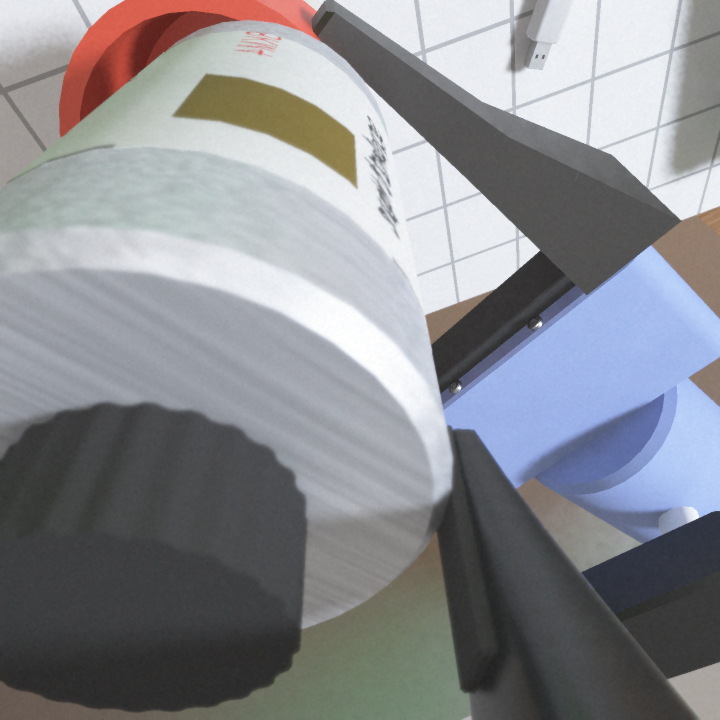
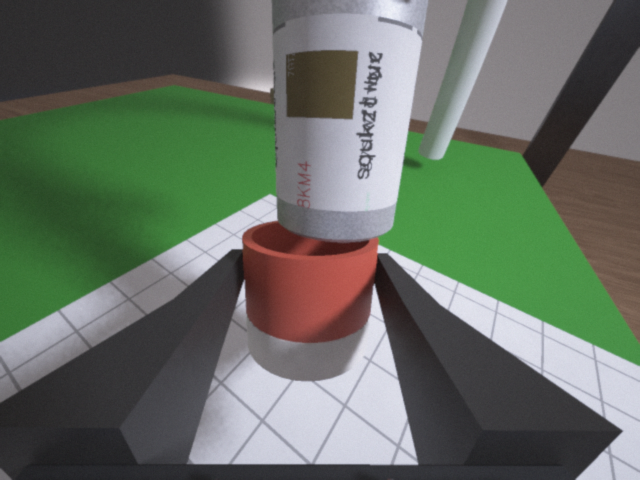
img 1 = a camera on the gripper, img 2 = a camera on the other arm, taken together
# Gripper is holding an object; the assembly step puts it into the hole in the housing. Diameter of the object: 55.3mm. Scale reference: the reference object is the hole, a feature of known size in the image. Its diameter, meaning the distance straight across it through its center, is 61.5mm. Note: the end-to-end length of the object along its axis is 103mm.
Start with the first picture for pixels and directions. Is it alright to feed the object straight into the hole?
No. Tilt the object's rear end 4° left and 3° up in the image, pivoting on its leading end. Shift the object 13.9 mm left and 2.7 mm down in the image. Then slide it straight in.
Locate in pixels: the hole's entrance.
(213, 163)
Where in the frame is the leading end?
(263, 165)
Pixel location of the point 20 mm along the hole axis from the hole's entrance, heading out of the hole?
(188, 192)
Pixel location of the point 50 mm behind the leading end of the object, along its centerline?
(227, 284)
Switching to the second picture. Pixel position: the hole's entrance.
(311, 234)
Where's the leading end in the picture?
(334, 221)
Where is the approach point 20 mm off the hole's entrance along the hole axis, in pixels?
(312, 196)
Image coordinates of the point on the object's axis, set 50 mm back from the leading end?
(341, 107)
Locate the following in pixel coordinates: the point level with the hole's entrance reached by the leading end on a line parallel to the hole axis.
(333, 240)
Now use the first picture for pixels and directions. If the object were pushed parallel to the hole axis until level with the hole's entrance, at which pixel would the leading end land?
(271, 152)
